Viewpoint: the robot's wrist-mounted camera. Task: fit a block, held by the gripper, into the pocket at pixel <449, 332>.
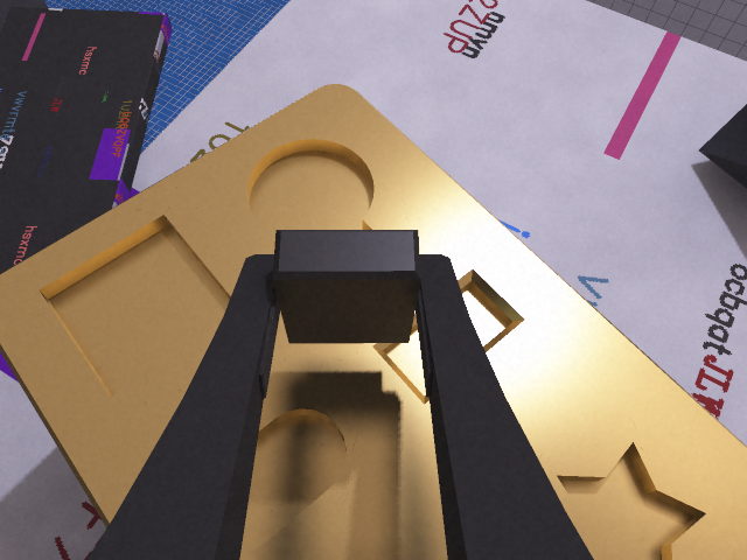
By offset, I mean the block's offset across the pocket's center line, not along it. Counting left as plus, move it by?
-19.2 mm
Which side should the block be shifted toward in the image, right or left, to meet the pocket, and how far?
Right, 19.2 mm
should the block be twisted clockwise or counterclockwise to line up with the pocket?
counterclockwise
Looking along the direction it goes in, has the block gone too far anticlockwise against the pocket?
No
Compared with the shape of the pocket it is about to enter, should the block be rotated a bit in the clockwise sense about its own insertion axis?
No
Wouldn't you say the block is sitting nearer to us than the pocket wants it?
Yes
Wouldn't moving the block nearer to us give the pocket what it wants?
No
